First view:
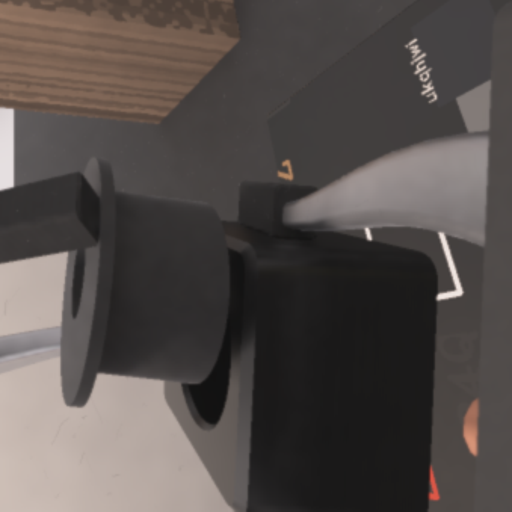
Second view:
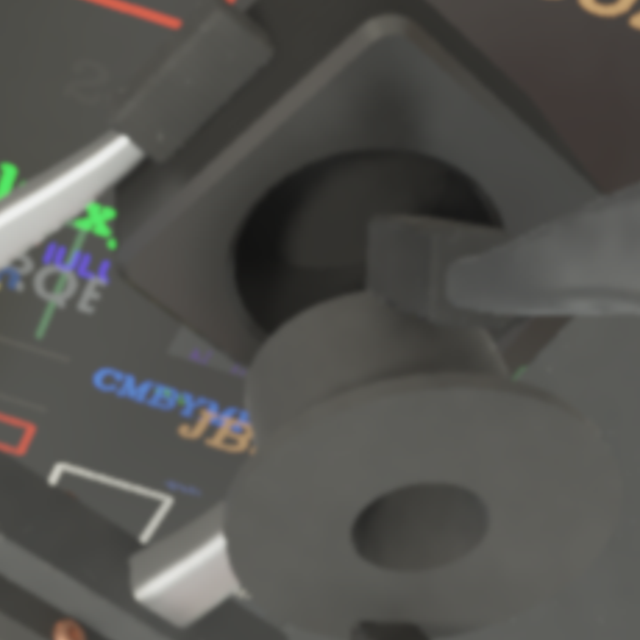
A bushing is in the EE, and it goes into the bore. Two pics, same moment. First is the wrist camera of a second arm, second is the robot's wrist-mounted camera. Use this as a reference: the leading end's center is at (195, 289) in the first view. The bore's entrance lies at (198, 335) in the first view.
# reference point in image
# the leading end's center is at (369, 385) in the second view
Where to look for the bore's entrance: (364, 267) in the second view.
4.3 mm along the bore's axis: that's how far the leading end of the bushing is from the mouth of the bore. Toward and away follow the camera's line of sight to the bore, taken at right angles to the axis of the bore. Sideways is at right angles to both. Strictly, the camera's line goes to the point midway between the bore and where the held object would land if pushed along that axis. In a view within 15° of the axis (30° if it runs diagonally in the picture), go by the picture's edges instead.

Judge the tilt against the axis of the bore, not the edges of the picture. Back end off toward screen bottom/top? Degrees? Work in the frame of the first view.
Toward screen top, 4°
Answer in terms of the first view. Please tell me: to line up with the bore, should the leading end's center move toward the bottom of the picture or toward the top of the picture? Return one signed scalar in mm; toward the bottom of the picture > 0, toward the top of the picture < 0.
7.8
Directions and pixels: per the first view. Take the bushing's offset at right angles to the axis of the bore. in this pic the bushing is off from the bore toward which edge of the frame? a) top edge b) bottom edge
a
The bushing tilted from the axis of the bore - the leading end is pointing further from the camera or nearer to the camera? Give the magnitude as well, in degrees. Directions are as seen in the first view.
further, 1°
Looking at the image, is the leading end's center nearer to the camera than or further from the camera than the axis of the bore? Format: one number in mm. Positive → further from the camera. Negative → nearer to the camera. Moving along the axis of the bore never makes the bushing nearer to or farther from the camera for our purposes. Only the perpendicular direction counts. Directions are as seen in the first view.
-12.0
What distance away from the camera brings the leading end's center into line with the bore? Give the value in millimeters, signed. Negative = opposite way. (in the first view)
12.0
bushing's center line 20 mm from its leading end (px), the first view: (78, 275)
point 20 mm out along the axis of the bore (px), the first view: (92, 330)
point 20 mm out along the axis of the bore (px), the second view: (405, 386)
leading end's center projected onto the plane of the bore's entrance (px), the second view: (362, 361)
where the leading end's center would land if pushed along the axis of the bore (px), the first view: (219, 290)
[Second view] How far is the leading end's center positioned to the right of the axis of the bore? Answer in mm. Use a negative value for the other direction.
-3.6
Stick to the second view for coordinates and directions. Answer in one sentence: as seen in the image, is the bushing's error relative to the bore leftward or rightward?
Its error is leftward.
